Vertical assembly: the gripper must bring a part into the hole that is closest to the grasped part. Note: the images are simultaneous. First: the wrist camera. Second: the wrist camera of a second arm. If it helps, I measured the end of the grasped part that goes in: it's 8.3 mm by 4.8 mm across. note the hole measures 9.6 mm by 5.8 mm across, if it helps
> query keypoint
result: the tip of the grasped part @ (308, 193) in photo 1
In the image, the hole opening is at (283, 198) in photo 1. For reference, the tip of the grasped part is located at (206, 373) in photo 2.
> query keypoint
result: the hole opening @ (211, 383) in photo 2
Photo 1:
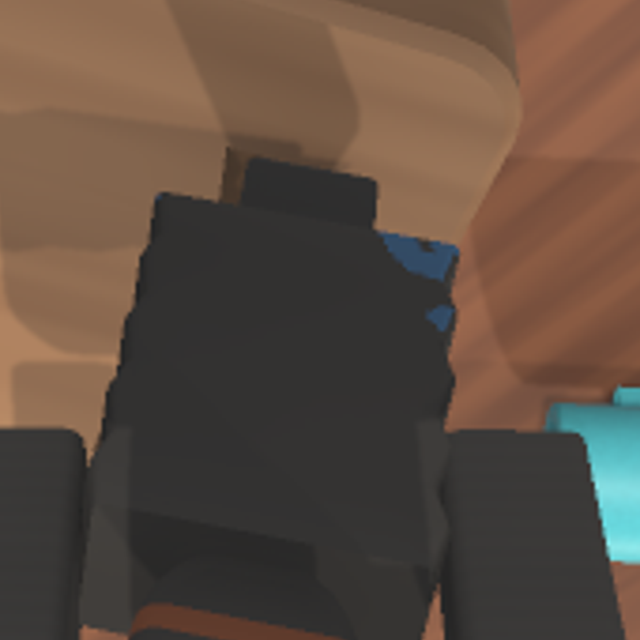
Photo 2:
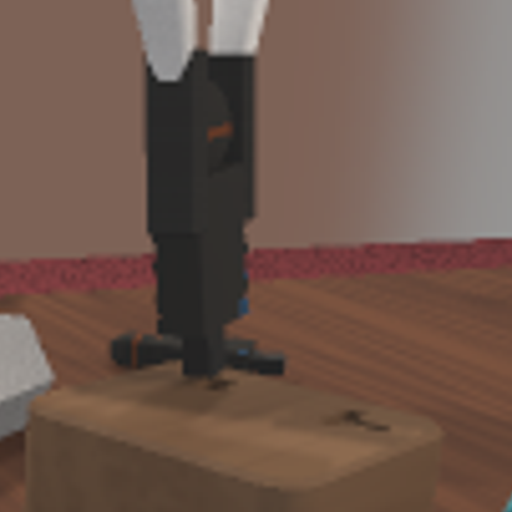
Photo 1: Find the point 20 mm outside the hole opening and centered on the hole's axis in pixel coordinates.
(277, 428)

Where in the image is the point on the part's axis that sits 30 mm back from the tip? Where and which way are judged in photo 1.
(261, 524)

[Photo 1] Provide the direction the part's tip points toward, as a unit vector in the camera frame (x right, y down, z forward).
[0.16, -0.52, 0.84]

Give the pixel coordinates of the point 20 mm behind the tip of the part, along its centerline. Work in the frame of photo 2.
(201, 260)

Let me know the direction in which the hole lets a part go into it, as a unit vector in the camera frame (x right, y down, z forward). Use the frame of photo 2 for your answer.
[-0.03, 0.95, 0.32]

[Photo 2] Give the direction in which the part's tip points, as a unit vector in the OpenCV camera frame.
[0.09, 0.94, 0.34]

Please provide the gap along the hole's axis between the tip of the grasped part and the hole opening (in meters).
0.0013 m

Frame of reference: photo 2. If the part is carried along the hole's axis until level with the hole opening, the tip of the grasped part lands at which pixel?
(205, 380)

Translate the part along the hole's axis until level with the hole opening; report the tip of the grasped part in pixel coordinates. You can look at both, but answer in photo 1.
(308, 180)

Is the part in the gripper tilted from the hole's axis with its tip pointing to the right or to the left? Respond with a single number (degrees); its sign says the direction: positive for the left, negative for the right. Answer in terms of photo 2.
-7

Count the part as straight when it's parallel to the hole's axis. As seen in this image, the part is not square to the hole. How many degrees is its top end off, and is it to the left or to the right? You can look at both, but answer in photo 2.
7 degrees, to the left

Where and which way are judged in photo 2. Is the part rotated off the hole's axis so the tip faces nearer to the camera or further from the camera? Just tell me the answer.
further

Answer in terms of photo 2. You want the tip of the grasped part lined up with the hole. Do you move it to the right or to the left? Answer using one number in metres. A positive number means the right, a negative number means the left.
0.0010

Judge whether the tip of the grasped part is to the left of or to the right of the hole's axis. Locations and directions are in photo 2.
left

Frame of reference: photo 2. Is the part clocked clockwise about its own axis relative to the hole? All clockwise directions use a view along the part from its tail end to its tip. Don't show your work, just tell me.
no

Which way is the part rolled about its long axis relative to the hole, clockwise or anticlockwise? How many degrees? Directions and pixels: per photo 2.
anticlockwise, 11 degrees

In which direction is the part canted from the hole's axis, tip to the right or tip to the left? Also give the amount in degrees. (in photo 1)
right, 4 degrees

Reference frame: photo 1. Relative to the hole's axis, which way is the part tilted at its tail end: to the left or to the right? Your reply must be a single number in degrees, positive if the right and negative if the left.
-4
